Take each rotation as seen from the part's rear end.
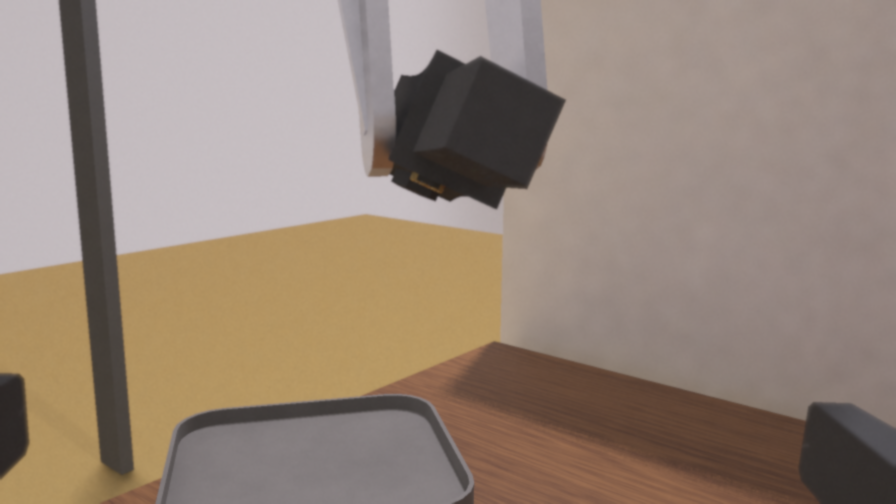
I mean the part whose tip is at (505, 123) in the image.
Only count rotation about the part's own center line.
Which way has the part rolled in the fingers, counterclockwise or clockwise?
counterclockwise

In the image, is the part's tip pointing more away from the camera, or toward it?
toward

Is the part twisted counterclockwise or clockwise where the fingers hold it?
counterclockwise
